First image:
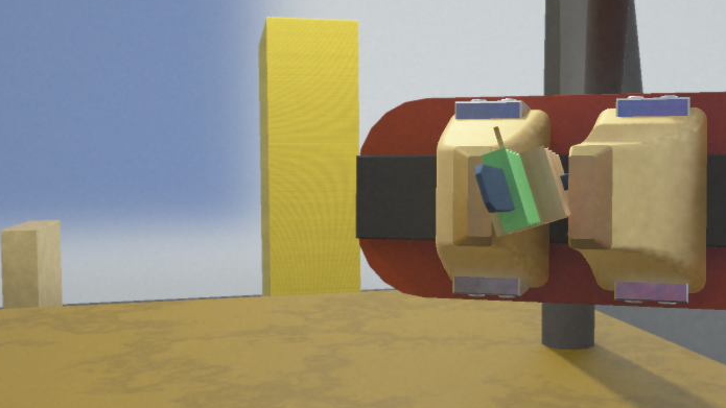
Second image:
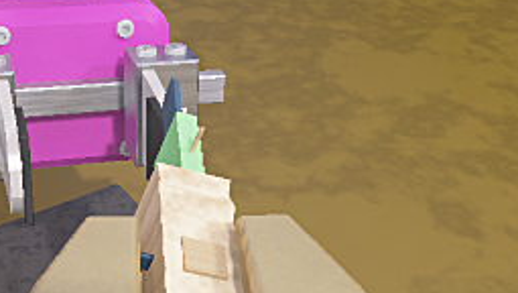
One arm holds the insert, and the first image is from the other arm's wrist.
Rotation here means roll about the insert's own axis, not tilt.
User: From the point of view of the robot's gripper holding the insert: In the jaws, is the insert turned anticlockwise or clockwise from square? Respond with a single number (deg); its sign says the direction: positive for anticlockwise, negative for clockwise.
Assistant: -18
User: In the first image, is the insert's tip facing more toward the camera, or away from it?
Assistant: toward
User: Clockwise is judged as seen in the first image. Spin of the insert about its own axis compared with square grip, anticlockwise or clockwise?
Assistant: anticlockwise
